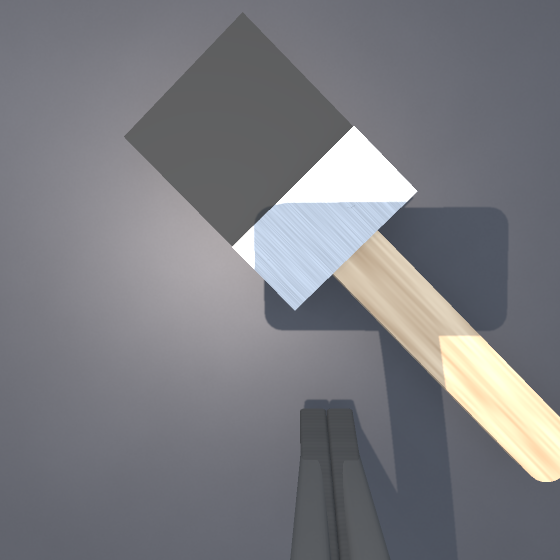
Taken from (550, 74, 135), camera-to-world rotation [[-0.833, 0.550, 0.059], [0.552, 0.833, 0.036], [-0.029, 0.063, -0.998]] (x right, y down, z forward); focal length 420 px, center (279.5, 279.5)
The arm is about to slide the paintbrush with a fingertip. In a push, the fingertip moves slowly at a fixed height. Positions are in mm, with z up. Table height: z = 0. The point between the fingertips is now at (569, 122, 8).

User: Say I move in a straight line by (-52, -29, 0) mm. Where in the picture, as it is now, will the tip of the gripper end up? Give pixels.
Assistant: (420, 246)

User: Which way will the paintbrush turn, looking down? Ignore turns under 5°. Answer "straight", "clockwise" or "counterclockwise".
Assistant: counterclockwise
